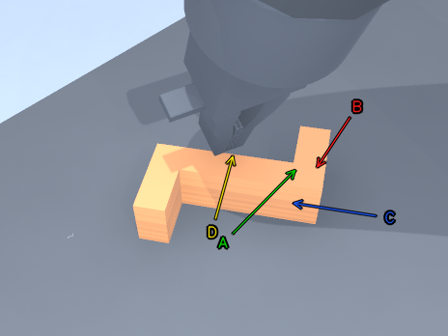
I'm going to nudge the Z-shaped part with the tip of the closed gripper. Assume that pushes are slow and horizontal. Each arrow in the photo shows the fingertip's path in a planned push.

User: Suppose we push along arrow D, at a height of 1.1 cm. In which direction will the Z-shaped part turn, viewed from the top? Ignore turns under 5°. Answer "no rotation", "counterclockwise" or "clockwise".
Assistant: clockwise

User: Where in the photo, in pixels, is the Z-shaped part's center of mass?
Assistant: (235, 183)

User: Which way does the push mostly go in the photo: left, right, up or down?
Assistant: up

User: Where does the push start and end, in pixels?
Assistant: From (215, 218) to (232, 156)
